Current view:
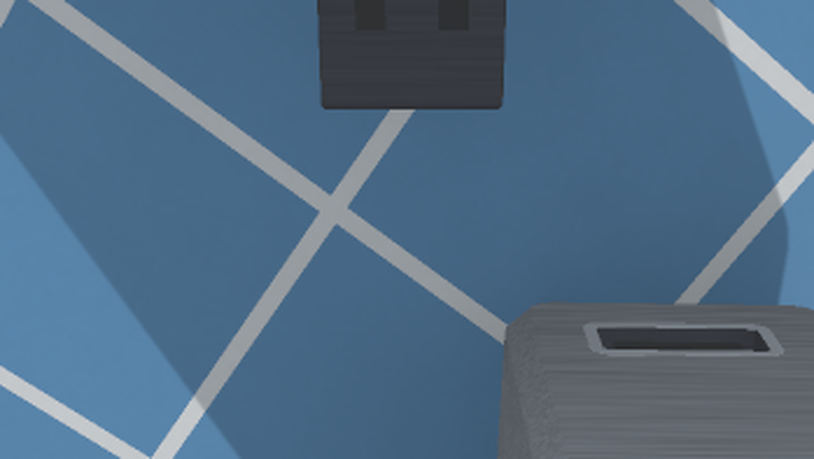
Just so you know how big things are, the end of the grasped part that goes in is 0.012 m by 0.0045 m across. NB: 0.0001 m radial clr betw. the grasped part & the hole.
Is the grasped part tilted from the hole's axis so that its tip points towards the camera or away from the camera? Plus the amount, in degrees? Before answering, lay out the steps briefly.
If it were straight, the grasped part would be seen about 79° from end-on
It's seen about 80° from end-on
Its tail end leans 80 - 79 = 1° away from the camera, so its tip points towards the camera
So: 1° towards

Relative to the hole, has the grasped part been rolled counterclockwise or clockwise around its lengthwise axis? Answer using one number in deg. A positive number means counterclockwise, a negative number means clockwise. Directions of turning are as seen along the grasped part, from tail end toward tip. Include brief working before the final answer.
Across its tip, its midline runs from (322, 103) to (501, 103)
Matched to the hole, that would run from (322, 104) to (501, 103)
So it's rolled about 1° clockwise
So: -1
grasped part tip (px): (412, 103)
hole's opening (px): (681, 339)
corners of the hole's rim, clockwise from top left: (595, 327), (756, 329), (772, 352), (603, 350)
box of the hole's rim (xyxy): [595, 327, 772, 352]
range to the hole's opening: 10.4 cm
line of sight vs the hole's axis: 70°
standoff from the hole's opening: 15.8 mm
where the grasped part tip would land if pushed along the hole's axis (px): (407, 331)
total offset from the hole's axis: 20.2 mm
